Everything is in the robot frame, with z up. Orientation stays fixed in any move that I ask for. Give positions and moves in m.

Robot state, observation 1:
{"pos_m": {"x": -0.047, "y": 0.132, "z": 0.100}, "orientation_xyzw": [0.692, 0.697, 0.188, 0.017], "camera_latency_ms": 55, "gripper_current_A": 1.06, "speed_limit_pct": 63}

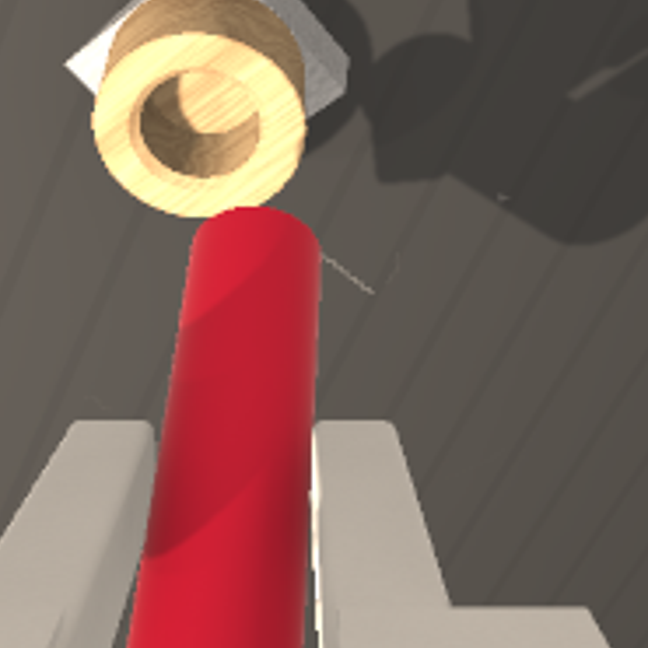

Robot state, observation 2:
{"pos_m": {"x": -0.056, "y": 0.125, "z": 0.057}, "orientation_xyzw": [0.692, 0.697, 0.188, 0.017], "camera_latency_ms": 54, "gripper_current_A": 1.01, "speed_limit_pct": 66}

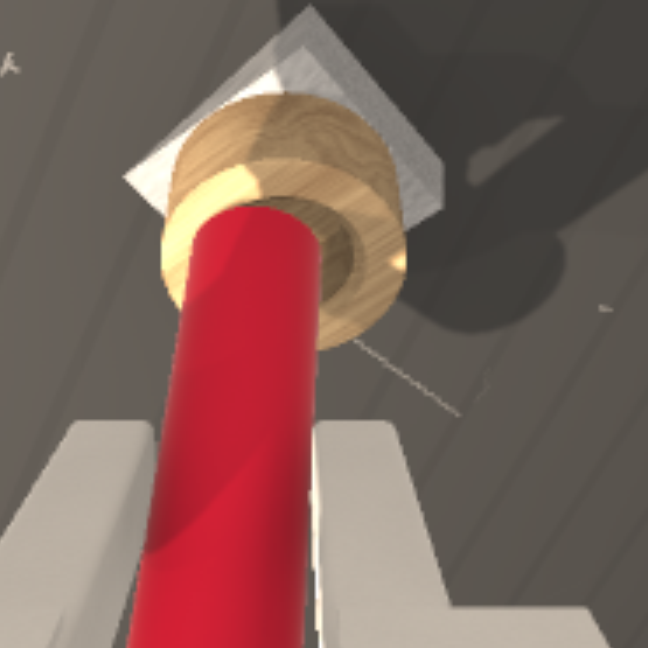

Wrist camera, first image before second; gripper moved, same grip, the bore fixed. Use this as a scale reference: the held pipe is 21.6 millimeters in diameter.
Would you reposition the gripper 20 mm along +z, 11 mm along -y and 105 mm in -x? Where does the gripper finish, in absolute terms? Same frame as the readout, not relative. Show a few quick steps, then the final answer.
Now at {"x": -0.056, "y": 0.125, "z": 0.057}
Move by {"x": -0.105, "y": -0.011, "z": 0.020}
x: -0.056 - 0.105 = -0.161
y: 0.125 - 0.011 = 0.114
z: 0.057 + 0.020 = 0.077
So: {"x": -0.161, "y": 0.114, "z": 0.077}
